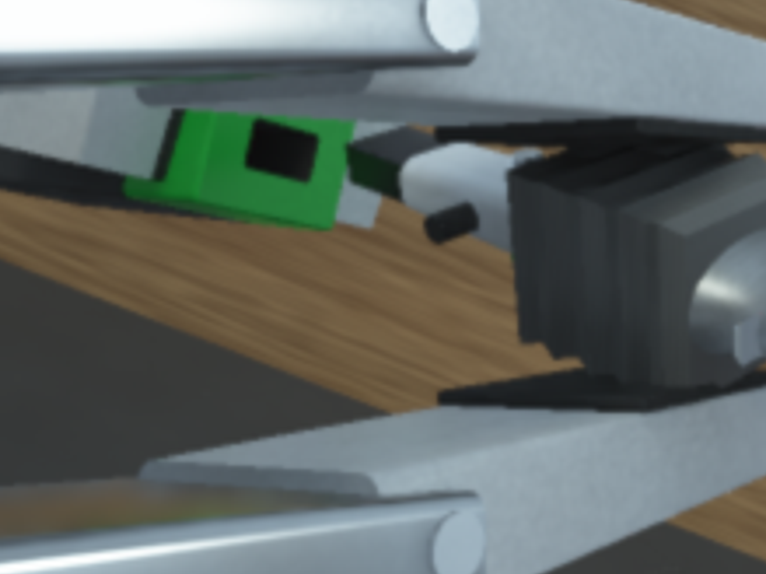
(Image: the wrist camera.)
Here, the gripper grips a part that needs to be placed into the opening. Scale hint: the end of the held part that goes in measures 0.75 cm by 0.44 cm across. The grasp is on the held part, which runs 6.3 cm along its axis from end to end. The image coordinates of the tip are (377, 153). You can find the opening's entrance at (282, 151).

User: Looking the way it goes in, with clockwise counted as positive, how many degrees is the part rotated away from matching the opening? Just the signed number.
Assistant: -30

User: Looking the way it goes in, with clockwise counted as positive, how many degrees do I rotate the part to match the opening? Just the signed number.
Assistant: +30

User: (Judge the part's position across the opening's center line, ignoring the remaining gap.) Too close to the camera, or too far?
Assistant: Too far.

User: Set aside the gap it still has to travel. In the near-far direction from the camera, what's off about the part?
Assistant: It's too far from the camera.

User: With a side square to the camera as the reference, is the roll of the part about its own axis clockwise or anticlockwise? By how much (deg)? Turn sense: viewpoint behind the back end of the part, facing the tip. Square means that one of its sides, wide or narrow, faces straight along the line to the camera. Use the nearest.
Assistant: anticlockwise, 33°

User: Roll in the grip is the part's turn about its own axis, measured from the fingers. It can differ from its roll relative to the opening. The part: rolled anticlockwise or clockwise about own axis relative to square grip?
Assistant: anticlockwise

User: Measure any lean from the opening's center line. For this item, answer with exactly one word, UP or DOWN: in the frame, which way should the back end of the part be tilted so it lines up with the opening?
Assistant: UP

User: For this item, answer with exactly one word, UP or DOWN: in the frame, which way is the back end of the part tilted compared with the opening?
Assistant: DOWN

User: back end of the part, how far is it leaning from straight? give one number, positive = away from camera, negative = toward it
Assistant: -5°

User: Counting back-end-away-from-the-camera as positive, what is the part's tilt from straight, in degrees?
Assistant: -5 degrees

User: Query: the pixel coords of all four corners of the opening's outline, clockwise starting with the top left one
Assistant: (254, 115), (320, 135), (310, 184), (242, 168)

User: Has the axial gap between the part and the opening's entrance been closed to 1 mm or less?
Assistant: no

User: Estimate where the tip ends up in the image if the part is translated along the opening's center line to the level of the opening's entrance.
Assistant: (302, 147)

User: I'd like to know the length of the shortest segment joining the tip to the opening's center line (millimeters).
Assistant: 2.5 mm
